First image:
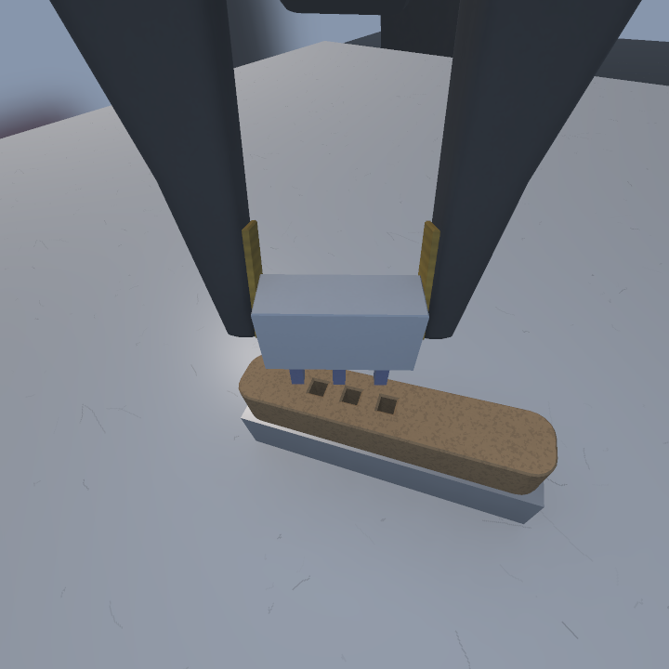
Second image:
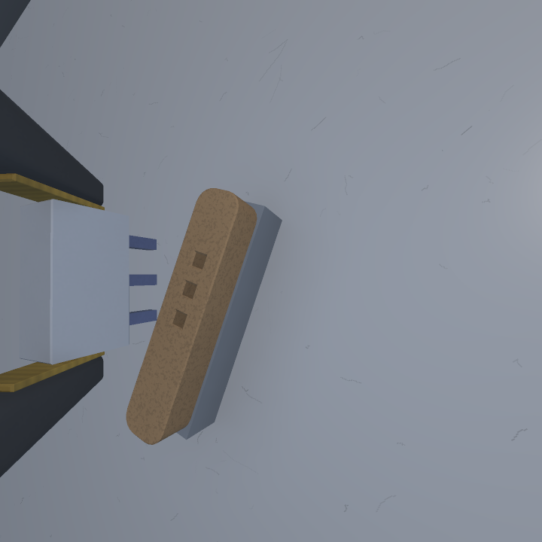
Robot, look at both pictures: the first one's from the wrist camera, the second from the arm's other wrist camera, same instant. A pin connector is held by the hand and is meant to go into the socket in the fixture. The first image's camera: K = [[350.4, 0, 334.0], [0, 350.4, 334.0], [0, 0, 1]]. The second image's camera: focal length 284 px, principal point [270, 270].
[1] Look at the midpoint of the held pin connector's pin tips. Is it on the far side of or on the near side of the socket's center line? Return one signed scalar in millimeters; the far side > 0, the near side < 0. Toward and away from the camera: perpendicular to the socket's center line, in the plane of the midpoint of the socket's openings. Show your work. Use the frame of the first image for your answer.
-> The first image: leading end at [339, 379], socket at [351, 395]
The second image: leading end at [152, 279], socket at [188, 290]
Let g be the gap along the axis, d the offset away from the first image's camera, and s the offset to the right in the first image
s ≈ -3.0 mm
In the first image it looks 5.2 mm out along the axis: 0.52 g + 0.86 d + 0.02 s = 5.2
In the second image it looks 12.0 mm out along the axis: 0.64 g - 0.75 d - 0.16 s = 12.0
Solving: g = 14.7 mm, d = -2.8 mm
Answer: -2.8
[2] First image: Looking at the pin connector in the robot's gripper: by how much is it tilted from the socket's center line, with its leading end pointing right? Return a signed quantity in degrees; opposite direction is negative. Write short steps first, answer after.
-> Leading end at [339, 379]
30 mm back along its center line: [339, 308]
If it were straight, that would be at [325, 307]
The difference has a component of 13.8 px right
At about 4.36 px/mm, that's 13.8 / 4.36 = 3.2 mm
Its rear end leans asin(3.2 / 30) = 6° that way, so its leading end points left
Answer: -6
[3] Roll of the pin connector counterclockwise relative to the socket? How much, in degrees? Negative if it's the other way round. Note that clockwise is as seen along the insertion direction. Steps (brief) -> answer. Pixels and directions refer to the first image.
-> Across its leading end, its midline runs from [292, 378] to [386, 379]
Matched to the socket, that would run from [296, 366] to [384, 392]
So it's rolled about 18° counterclockwise
Answer: 18
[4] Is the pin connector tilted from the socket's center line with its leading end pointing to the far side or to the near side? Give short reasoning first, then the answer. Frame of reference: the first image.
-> If it were straight, the pin connector would be seen about 34° from end-on
It's seen about 32° from end-on
Its rear end leans 34 - 32 = 2° to the near side, so its leading end points to the far side
Answer: Far side
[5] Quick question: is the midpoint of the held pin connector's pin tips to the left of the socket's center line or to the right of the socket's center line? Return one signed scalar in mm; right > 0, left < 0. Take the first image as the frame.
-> -3.0
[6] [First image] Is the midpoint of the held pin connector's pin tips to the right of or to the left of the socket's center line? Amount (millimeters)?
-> Left, 3.0 mm
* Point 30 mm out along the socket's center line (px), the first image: [342, 337]
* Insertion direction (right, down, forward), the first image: [0.11, 0.65, 0.75]
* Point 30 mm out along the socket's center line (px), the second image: [119, 283]
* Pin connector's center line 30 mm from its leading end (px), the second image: [56, 281]
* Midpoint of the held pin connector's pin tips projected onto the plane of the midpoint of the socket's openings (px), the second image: [182, 283]
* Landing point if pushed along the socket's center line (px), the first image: [343, 404]
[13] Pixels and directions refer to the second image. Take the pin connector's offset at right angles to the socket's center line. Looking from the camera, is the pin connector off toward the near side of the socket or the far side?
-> Far side
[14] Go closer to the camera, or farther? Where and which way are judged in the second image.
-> Closer.
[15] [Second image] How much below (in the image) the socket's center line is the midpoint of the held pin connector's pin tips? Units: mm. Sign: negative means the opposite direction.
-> -2.3
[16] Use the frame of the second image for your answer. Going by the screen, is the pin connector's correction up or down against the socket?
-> The correction is down on the screen.
